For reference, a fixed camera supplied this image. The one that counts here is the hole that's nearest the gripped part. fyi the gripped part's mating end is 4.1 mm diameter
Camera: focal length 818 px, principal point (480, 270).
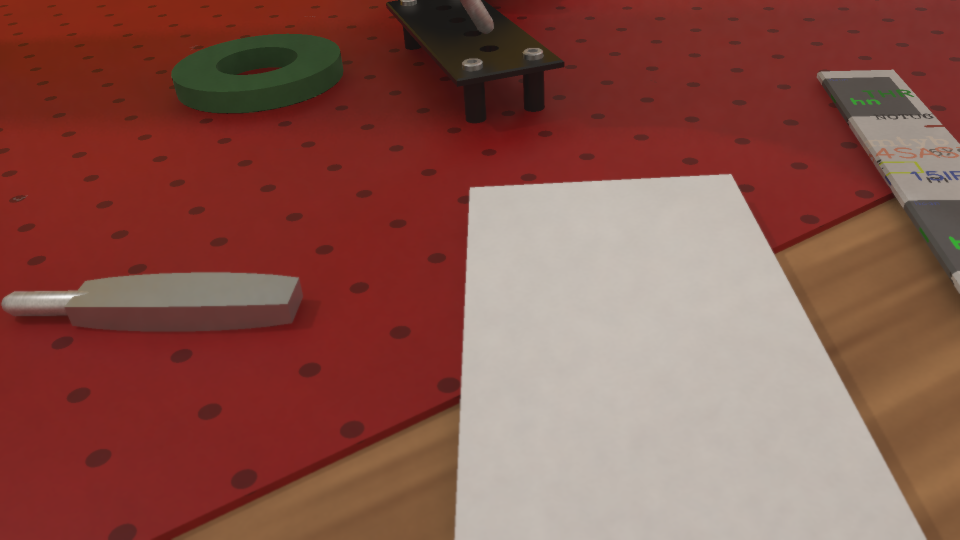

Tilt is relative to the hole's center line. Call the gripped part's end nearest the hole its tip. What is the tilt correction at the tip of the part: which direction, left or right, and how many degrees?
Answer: Left, 27°
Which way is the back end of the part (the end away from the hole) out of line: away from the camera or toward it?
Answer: Toward it
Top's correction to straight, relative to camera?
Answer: 6° away from the camera.
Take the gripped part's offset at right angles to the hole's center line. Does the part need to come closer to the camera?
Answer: No.
